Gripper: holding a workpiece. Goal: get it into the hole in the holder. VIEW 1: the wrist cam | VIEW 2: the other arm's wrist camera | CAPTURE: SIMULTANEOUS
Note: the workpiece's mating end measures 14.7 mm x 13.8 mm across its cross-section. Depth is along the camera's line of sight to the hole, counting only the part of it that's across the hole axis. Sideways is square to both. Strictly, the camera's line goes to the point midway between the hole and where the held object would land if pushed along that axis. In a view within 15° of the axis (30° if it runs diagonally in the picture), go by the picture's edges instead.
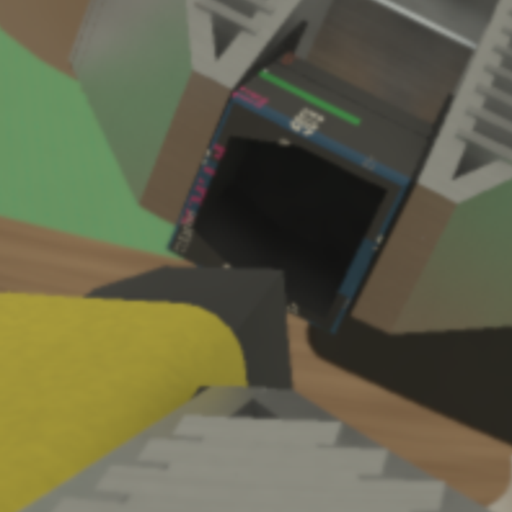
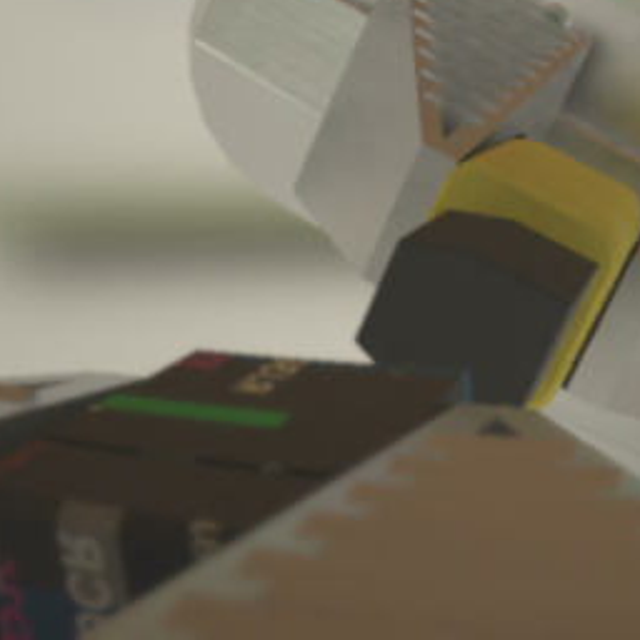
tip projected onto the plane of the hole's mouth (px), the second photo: (337, 443)
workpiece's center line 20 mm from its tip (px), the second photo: (507, 280)
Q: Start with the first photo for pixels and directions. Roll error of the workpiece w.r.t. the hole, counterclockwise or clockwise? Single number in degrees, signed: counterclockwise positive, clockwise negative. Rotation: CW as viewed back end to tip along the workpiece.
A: +28
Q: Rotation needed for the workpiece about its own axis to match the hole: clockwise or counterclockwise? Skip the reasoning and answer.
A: clockwise
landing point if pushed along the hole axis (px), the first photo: (269, 246)
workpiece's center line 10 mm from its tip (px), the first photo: (148, 412)
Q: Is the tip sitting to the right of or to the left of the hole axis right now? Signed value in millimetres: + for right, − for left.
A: -1
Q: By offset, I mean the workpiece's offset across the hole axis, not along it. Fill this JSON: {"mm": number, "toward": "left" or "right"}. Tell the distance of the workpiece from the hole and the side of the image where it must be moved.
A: {"mm": 1, "toward": "right"}
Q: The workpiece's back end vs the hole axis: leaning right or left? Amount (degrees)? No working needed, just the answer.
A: left, 2°
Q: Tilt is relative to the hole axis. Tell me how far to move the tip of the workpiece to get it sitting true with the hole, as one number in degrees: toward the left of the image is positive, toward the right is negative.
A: 2°
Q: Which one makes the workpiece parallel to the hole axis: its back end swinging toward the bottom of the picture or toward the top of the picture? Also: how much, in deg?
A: down, 1°
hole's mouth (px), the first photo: (282, 219)
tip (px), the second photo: (454, 335)
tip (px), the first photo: (194, 354)
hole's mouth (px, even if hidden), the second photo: (343, 489)
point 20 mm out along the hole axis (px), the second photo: (439, 389)
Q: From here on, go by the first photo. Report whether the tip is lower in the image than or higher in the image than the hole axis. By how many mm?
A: lower, 3 mm
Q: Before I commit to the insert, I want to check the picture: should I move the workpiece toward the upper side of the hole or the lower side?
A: Move it toward the upper side in the picture.
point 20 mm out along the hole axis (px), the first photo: (225, 298)
